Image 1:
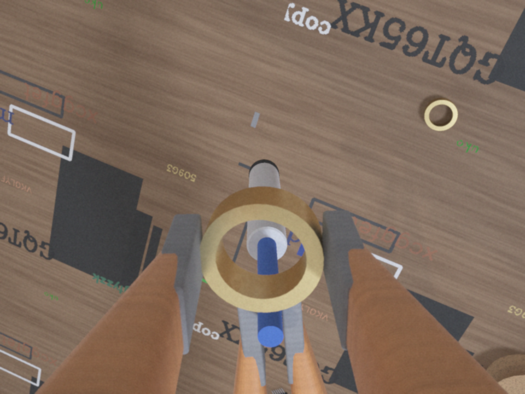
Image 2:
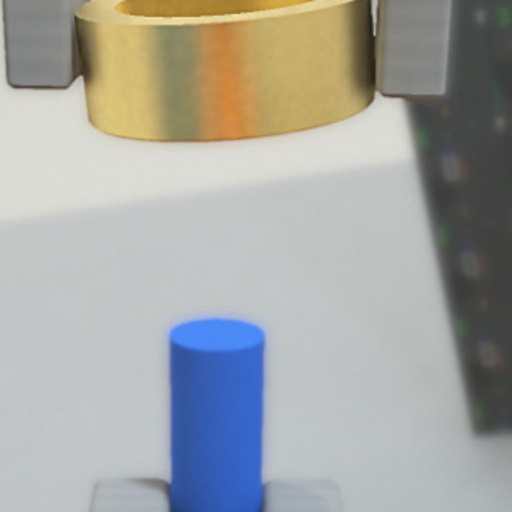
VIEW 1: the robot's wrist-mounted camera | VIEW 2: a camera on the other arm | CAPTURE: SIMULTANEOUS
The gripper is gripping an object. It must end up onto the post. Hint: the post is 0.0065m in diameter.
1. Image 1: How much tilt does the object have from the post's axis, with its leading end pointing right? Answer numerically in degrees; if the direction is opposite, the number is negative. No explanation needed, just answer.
+5.1
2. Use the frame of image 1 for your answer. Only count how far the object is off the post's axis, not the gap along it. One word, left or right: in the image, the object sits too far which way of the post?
left
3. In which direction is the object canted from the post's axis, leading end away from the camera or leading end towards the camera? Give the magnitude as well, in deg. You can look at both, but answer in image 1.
towards, 1.1°
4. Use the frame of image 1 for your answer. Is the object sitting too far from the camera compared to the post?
No
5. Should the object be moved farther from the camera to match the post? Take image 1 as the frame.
Yes
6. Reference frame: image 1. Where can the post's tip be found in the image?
[270, 336]
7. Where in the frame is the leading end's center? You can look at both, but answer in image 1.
[264, 239]
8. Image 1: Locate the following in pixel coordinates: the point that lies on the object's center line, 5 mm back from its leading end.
[262, 250]
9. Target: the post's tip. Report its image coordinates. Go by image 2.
[217, 333]
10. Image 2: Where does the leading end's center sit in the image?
[231, 108]
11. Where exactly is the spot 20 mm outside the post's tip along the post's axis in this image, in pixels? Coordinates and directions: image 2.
[218, 22]
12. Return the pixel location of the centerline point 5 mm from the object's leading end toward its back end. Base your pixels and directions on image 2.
[227, 48]
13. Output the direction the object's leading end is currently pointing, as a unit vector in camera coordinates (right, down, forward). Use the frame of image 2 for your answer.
[0.08, 0.90, 0.44]
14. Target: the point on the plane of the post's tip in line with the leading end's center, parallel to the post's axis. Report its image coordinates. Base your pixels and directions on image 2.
[230, 208]
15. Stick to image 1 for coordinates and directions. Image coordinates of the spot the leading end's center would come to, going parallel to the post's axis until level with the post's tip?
[263, 221]
